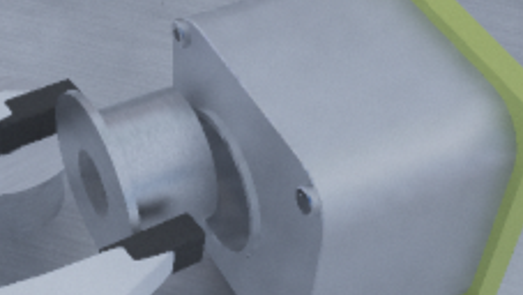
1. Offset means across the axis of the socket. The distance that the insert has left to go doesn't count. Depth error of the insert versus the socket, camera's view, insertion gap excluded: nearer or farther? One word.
farther

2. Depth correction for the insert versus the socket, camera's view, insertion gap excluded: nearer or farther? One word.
nearer

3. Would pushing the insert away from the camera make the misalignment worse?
Yes

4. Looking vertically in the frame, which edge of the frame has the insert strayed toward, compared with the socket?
The top edge

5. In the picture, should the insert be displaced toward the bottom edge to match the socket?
Yes

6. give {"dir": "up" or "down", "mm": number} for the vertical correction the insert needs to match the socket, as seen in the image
{"dir": "down", "mm": 8.8}
